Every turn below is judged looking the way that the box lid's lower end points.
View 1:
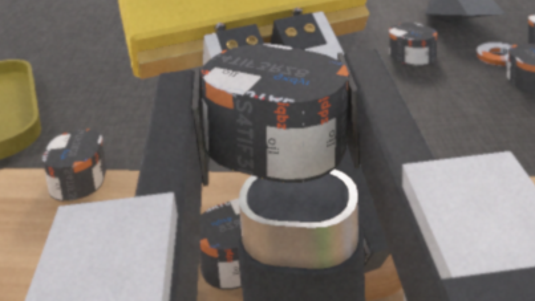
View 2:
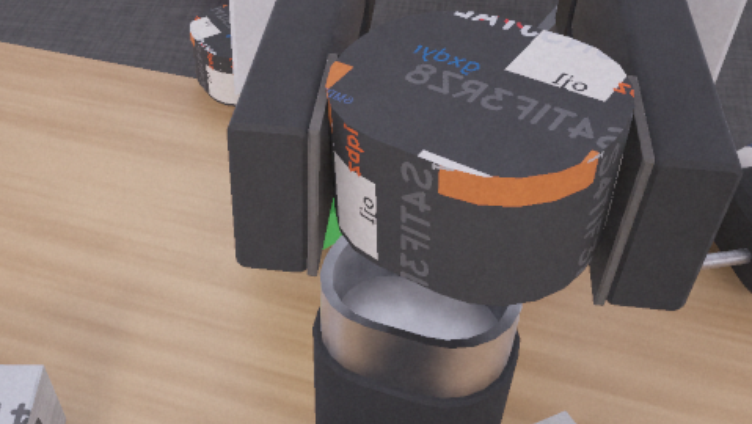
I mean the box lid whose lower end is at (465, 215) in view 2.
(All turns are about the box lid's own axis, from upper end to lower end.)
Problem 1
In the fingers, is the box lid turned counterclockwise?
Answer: no

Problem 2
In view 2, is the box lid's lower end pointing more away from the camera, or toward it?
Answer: away

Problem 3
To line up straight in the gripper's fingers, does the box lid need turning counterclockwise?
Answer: yes
